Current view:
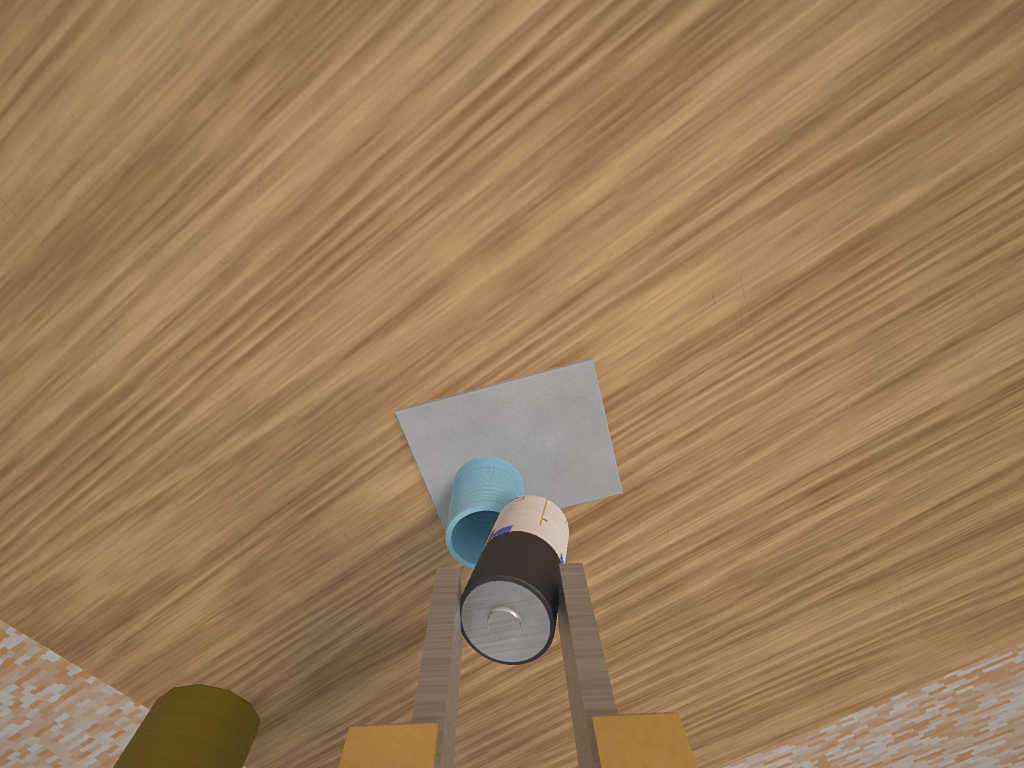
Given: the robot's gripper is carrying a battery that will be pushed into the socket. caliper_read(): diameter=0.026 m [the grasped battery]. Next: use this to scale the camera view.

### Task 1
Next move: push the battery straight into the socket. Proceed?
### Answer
No. Swing the battery's back end 12° right and 13° away from the camera, pivoting on its tip. Shift the battery 17.5 mm left and 13.8 mm away from the camera. Then push it straight in.
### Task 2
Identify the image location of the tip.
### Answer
[532, 528]
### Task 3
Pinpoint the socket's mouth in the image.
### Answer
[486, 539]
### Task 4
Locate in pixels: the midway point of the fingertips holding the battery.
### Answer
[510, 590]
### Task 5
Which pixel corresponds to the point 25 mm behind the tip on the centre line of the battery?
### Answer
[521, 567]
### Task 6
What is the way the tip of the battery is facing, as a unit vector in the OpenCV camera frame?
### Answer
[0.19, -0.19, 0.96]
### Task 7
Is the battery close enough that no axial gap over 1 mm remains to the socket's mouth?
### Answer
no
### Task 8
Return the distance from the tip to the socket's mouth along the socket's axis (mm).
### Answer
11.2
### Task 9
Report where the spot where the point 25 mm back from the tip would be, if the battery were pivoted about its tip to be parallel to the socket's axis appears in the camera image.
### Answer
[538, 583]
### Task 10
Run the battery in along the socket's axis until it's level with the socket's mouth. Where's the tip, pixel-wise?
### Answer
[530, 508]
